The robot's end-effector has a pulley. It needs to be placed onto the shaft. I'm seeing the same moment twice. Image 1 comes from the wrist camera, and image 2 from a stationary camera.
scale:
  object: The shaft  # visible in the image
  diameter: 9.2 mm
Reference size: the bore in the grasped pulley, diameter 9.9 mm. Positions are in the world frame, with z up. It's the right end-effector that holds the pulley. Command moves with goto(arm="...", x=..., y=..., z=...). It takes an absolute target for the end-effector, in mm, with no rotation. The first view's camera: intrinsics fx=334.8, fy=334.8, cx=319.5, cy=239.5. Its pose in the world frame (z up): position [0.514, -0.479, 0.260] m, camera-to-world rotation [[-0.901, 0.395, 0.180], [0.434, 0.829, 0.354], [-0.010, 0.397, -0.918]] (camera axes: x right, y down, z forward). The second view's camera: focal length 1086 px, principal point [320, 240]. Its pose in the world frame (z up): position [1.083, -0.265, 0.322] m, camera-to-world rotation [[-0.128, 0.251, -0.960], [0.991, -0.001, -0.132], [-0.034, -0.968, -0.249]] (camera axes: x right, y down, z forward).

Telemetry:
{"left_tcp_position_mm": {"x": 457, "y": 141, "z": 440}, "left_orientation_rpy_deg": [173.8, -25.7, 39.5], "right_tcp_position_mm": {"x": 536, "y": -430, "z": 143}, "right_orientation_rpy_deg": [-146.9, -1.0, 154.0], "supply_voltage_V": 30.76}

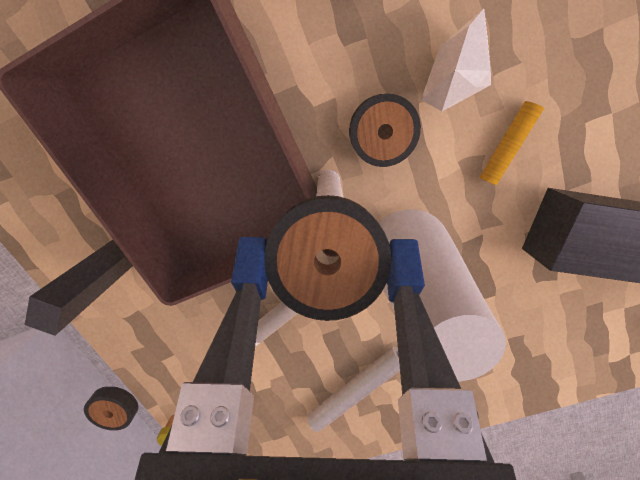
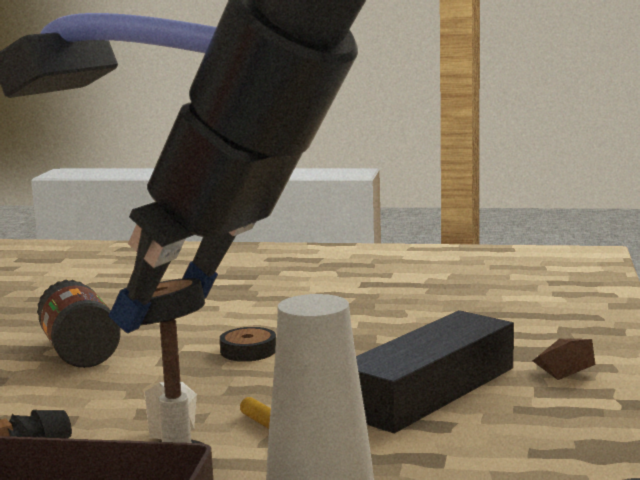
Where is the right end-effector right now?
{"x": 536, "y": -430, "z": 143}
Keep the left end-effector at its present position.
goto(arm="left", x=457, y=141, z=440)
